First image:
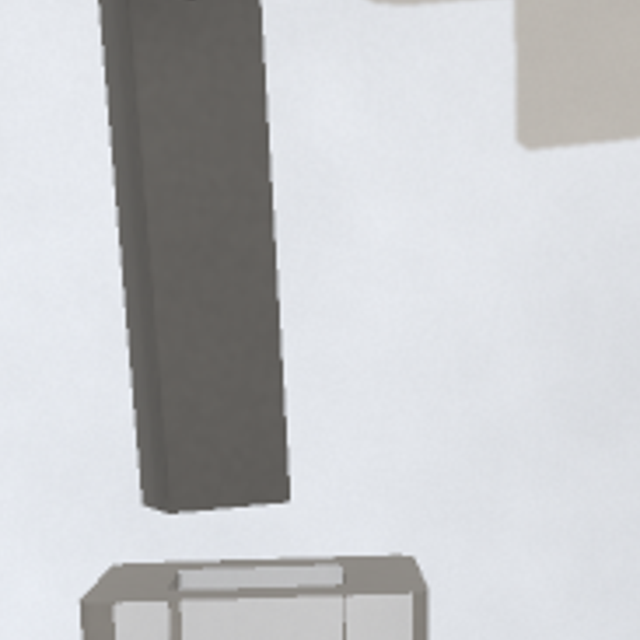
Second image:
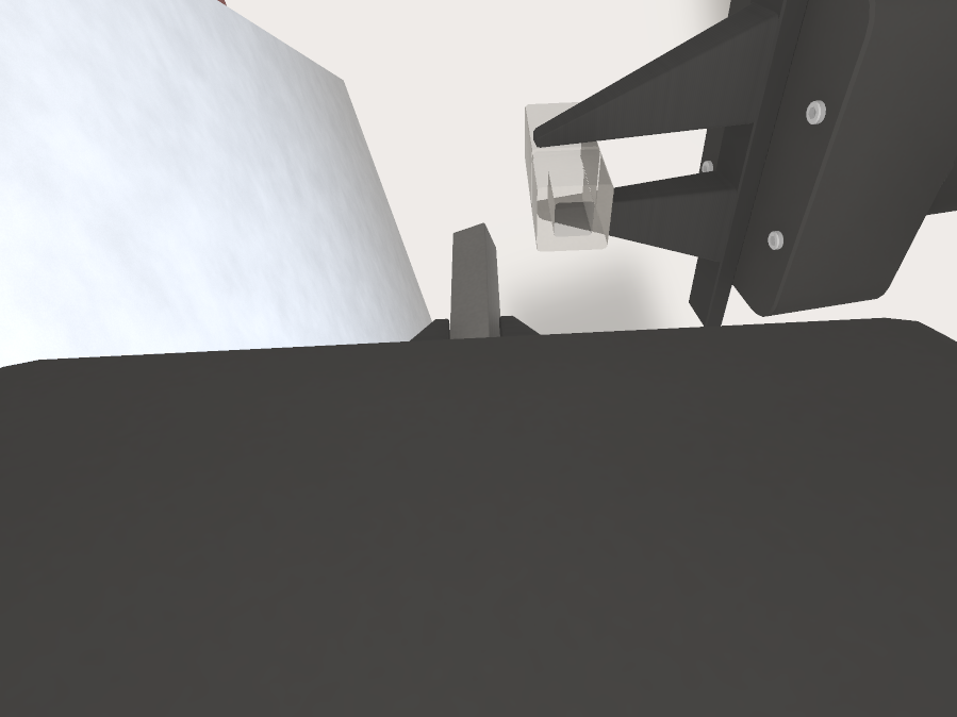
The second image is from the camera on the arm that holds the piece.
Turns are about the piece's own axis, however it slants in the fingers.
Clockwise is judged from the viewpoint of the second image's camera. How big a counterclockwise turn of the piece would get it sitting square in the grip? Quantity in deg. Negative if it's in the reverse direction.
-20
